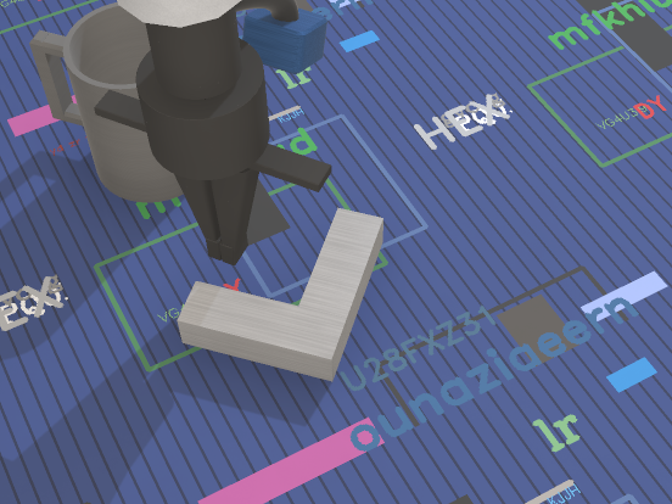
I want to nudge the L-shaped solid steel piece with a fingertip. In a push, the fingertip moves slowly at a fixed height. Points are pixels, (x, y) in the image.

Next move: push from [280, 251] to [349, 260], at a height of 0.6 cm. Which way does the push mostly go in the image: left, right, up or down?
right

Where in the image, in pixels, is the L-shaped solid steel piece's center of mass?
[299, 303]

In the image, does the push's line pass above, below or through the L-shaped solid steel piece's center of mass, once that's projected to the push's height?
Above it

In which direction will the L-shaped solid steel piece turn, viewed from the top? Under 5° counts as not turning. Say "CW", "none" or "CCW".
CW
